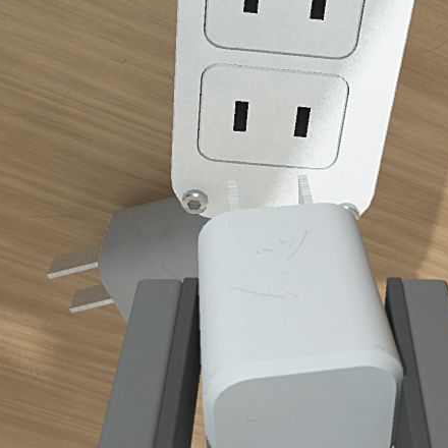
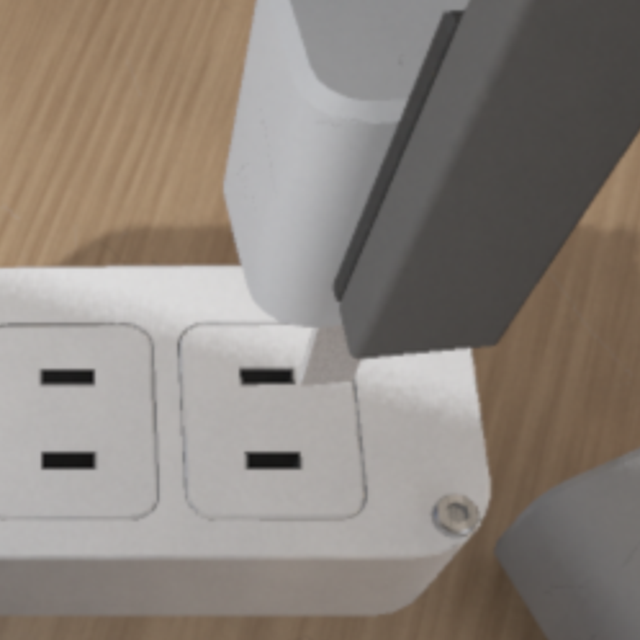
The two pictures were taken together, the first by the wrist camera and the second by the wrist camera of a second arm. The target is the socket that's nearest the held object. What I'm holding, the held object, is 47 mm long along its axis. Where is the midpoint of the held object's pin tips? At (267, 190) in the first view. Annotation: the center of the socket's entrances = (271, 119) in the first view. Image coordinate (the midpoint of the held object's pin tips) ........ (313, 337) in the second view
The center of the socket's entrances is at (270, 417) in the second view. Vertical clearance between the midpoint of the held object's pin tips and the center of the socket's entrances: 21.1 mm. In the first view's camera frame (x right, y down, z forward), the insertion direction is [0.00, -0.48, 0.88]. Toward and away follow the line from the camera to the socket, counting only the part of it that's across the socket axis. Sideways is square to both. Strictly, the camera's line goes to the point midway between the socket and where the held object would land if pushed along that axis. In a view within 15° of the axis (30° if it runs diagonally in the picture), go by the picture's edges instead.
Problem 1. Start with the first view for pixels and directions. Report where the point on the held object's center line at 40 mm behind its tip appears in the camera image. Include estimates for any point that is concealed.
(297, 379)
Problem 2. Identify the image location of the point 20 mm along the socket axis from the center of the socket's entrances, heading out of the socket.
(268, 180)
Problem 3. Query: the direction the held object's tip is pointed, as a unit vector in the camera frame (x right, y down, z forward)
[-0.13, -0.49, 0.86]
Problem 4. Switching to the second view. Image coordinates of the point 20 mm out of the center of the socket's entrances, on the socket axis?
(299, 342)
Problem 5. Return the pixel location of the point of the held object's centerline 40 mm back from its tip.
(395, 69)
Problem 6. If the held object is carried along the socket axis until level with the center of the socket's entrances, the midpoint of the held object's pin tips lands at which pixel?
(280, 418)
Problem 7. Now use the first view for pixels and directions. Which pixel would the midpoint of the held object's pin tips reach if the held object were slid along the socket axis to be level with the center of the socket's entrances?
(270, 125)
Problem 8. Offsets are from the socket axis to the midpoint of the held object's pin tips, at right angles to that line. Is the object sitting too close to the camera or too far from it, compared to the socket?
Too far
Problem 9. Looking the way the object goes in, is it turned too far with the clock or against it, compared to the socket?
Against it
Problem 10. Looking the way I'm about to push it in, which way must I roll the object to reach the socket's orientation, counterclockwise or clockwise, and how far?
Clockwise, 6°.
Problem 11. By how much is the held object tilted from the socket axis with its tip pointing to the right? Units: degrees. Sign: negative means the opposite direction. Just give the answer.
-8
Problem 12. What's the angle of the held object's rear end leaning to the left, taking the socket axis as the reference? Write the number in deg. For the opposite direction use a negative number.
-8
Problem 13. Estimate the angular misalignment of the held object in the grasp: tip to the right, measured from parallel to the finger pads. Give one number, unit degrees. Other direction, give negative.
-8
